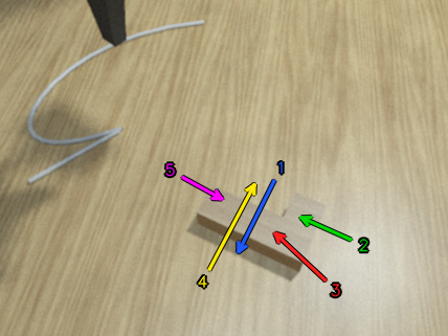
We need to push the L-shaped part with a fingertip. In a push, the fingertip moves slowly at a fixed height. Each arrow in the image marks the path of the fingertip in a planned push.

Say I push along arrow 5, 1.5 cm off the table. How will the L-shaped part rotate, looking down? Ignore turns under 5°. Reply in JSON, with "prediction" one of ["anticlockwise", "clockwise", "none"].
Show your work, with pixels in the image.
The push goes from [182, 177] to [221, 198].
In the image, it goes mostly right.
The center of mass is at [265, 225].
The push's line passes through the center of mass.
Pushing right, through the center of mass, slides it with almost no turn.
Answer: {"prediction": "none"}
